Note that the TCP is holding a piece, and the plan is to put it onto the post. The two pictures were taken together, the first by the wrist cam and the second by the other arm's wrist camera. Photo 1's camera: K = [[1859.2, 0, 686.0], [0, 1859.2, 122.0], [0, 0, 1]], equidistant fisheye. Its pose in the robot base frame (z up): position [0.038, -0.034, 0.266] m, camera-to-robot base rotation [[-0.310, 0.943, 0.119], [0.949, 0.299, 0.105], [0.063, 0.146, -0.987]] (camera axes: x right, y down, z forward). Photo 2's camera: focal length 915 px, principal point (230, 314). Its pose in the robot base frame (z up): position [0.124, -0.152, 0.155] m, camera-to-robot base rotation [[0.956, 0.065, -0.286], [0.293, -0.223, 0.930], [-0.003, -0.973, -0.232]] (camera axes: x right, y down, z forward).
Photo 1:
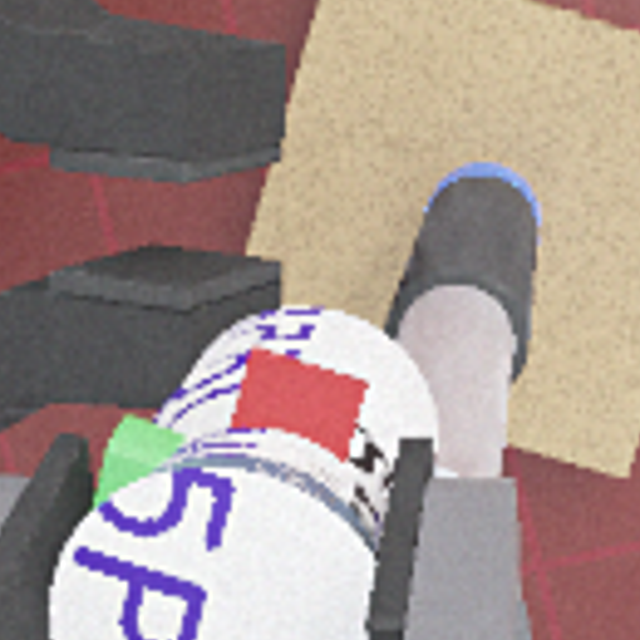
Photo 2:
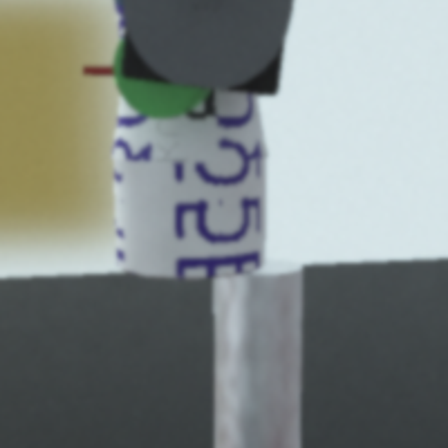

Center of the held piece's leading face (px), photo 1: (309, 431)
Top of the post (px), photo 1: (413, 537)
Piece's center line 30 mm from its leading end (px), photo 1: (244, 584)
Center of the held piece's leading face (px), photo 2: (191, 264)
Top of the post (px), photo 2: (258, 266)
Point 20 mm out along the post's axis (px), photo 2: (258, 120)
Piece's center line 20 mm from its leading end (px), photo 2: (189, 108)
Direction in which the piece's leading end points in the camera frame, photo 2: [0.00, 0.97, 0.23]
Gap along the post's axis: 1.7 mm
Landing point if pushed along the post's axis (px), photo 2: (191, 276)
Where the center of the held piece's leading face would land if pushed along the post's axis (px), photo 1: (312, 425)

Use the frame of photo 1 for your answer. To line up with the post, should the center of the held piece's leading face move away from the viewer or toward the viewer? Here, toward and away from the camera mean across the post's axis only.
Away

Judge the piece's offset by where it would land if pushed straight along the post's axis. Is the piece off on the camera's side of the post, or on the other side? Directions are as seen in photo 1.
the camera's side

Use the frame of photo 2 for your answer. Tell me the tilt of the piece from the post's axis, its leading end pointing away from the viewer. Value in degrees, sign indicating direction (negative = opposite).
0.0
